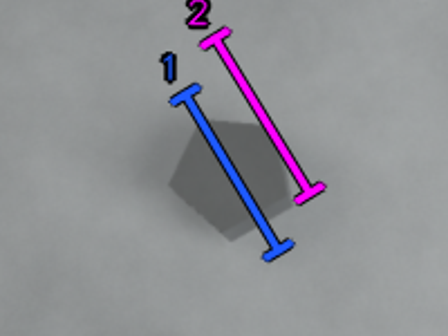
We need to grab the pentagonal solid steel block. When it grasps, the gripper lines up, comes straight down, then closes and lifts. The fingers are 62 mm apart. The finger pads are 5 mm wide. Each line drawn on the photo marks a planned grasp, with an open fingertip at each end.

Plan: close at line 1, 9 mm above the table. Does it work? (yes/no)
yes
